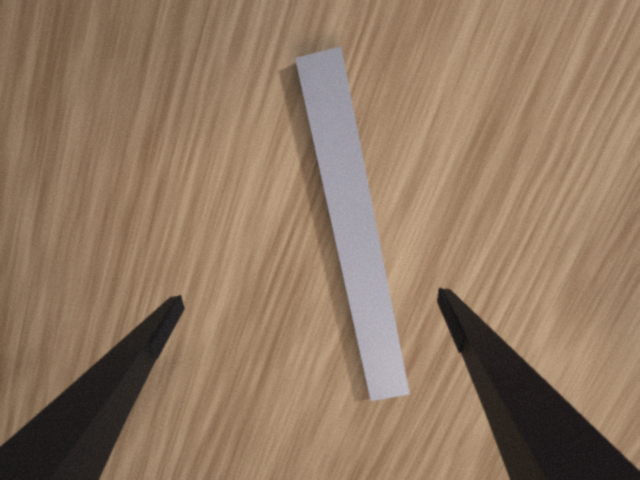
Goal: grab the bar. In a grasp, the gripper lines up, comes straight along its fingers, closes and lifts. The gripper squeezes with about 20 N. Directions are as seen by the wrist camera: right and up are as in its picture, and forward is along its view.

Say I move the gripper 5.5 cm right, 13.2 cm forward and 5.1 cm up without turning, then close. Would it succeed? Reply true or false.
true
